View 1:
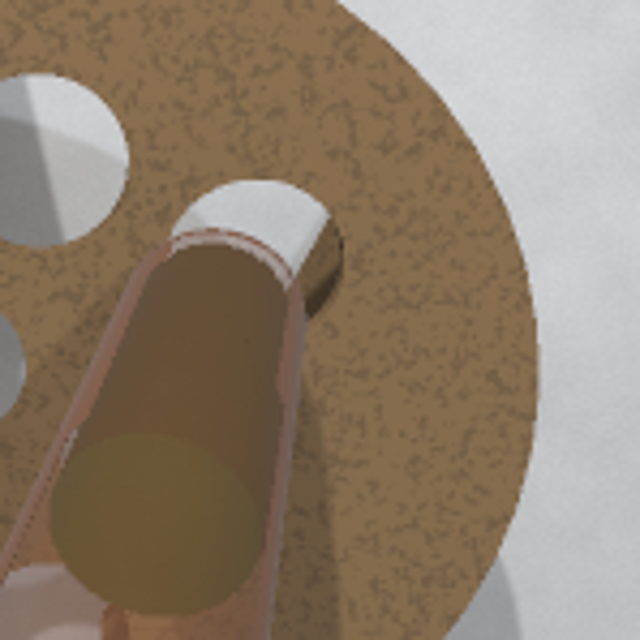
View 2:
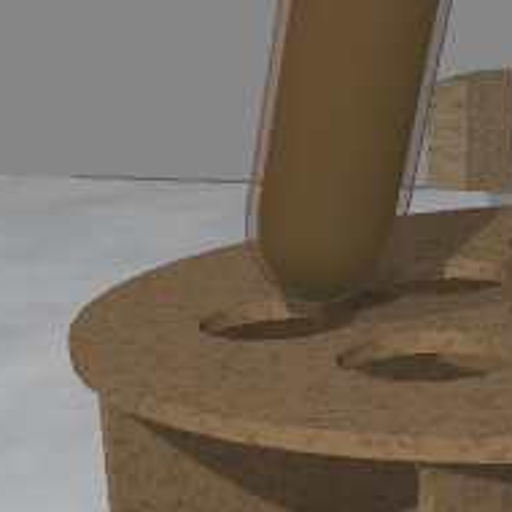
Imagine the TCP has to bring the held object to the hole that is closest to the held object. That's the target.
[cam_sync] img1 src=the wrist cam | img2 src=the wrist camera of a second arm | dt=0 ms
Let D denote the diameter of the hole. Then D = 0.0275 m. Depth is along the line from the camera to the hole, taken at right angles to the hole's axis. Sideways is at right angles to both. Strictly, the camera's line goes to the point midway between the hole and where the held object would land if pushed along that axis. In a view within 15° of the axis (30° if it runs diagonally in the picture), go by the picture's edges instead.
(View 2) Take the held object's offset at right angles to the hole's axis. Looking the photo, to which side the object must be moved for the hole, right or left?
Left

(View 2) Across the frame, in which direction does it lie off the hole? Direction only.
right

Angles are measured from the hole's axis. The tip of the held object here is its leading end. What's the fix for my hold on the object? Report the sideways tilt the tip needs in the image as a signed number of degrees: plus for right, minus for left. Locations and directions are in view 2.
11.7°

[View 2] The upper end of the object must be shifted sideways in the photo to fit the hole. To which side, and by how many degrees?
Left, 11.7°
